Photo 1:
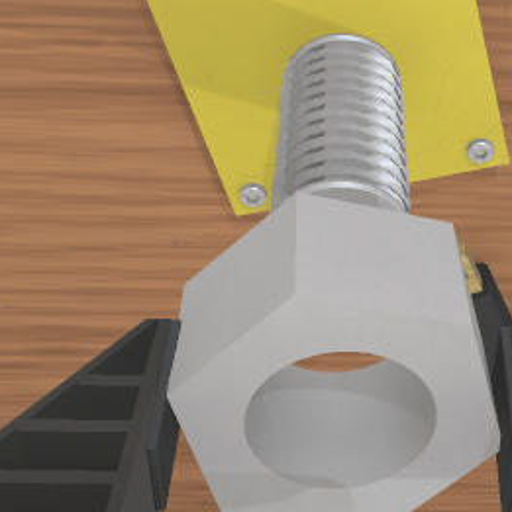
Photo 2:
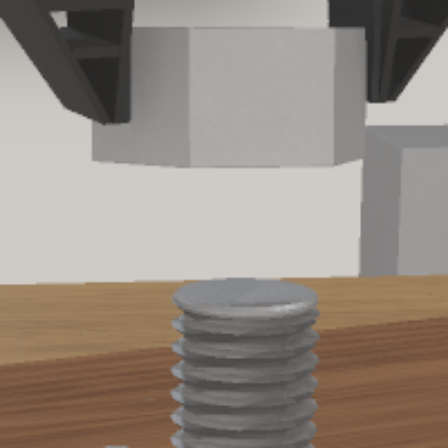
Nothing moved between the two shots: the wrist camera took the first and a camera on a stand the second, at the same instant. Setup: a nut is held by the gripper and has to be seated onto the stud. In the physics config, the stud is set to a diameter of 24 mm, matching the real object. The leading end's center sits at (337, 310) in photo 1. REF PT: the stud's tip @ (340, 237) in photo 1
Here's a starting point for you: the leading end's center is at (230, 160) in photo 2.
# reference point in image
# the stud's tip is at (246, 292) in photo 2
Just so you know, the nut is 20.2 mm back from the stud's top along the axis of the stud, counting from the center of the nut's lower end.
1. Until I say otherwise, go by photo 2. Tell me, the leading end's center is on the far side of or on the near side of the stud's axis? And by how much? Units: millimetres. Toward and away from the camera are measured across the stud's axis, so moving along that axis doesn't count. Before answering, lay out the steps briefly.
Photo 2: leading end at (230, 160), stud at (246, 292)
Photo 1: leading end at (337, 310), stud at (340, 237)
Let g be the gap along the axis, d the offset away from photo 2's camera, and s the offset to the right in photo 2
s ≈ -2.8 mm
In photo 2 it looks 20.6 mm out along the axis: 0.98 g + 0.21 d = 20.6
In photo 1 it looks 10.4 mm out along the axis: 0.69 g - 0.63 d + 0.36 s = 10.4
Solving: g = 20.2 mm, d = 4.0 mm
So: Far side, 4.0 mm
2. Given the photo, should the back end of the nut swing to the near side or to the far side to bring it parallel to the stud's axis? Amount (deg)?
Near side, 5°
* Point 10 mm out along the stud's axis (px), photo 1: (339, 283)
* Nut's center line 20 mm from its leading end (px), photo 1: (341, 420)
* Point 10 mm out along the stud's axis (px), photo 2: (247, 229)
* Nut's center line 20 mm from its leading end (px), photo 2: (230, 30)
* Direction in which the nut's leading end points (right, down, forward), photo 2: [-0.01, 0.97, 0.22]
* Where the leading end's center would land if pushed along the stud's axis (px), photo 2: (229, 286)
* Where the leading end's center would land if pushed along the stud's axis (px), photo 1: (339, 214)
